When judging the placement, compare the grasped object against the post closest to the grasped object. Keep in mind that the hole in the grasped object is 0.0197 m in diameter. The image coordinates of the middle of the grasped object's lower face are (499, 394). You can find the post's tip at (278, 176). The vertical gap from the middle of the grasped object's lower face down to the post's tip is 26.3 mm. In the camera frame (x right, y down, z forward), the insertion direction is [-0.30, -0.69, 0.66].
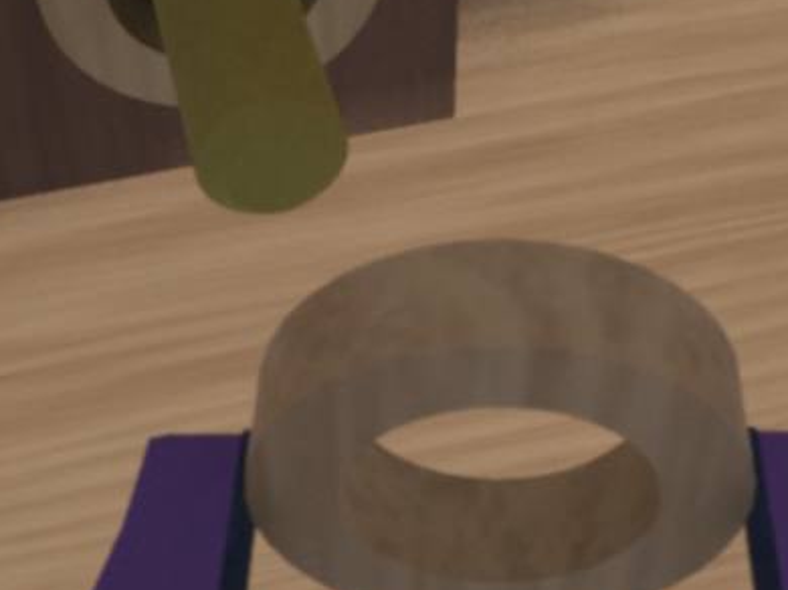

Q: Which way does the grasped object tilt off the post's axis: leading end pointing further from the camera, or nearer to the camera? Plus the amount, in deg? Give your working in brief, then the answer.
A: If it were straight, the grasped object would be seen about 56° from end-on
It's seen about 54° from end-on
Its back end leans 56 - 54 = 2° nearer to the camera, so its leading end points further from the camera
Answer: 2° further
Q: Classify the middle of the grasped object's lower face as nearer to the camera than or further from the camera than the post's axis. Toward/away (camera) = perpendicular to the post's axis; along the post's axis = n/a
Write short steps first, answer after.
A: Leading end at (499, 394), post at (278, 176)
Gap along the axis ≈ 26.3 mm
Pushed straight on, it lands at (395, 125)
Its miss has a component of 11.1 px nearer to the camera
Scale that way ≈ 9.23 px/mm
Offset = 11.1 / 9.23 = 1.2 mm
Answer: nearer
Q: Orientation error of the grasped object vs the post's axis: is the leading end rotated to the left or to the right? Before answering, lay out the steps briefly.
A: Leading end at (499, 394)
10 mm back along its center line: (500, 531)
If it were straight, that would be at (550, 525)
The difference has a component of 49.4 px to the left
At about 16.7 px/mm, that's 49.4 / 16.7 = 3.0 mm
Its back end leans asin(3.0 / 10) = 17° that way, so its leading end points to the right
Answer: right
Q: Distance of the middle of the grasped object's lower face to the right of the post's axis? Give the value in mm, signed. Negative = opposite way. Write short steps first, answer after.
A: Leading end at (499, 394), post at (278, 176)
Gap along the axis ≈ 26.3 mm
Pushed straight on, it lands at (395, 125)
Its miss has a component of 127.4 px to the right
Scale that way ≈ 13.15 px/mm
Offset = 127.4 / 13.15 = 9.7 mm
Answer: 9.7
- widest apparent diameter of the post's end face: 105 px
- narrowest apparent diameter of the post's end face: 73 px
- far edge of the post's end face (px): (291, 210)
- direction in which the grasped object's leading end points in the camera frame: [0.00, -0.72, 0.69]
